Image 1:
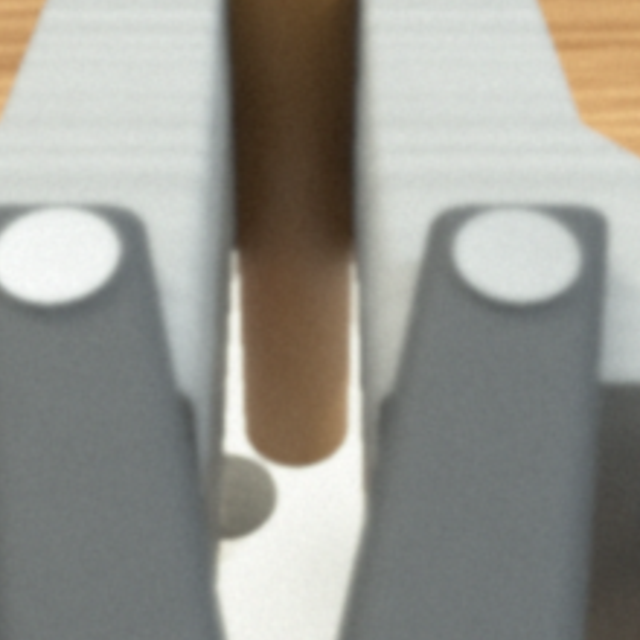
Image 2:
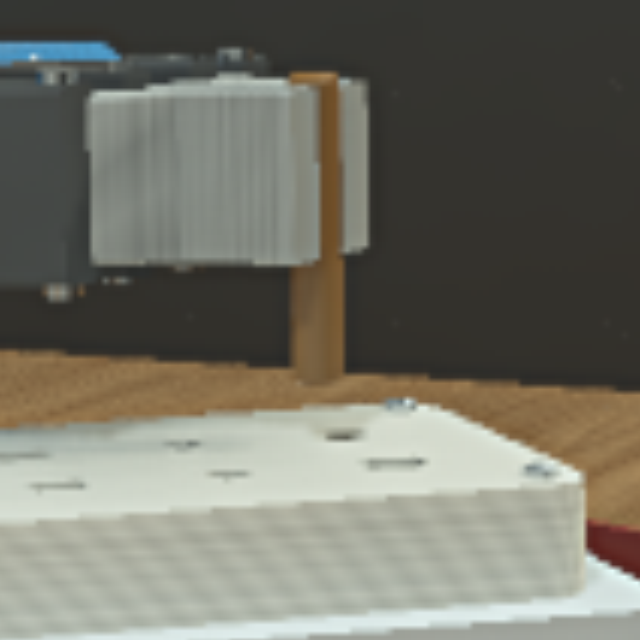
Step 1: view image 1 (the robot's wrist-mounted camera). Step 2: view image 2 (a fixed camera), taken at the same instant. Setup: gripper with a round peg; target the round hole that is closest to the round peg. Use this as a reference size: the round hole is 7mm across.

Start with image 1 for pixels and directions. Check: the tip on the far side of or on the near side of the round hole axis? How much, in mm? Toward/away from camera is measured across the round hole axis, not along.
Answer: near side, 1 mm
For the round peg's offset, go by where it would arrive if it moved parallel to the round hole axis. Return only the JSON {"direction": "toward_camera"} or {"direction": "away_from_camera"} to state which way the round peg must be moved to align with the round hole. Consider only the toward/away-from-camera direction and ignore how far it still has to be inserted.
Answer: {"direction": "away_from_camera"}
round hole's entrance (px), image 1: (226, 496)
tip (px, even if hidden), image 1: (296, 432)
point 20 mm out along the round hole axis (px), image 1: (216, 293)
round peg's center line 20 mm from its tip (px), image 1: (294, 209)
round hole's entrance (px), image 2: (340, 435)
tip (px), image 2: (318, 382)
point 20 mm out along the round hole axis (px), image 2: (338, 285)
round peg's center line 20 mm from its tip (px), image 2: (315, 230)
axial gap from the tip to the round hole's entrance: 8 mm
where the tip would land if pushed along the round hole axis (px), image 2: (319, 440)
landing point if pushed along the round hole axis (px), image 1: (297, 504)
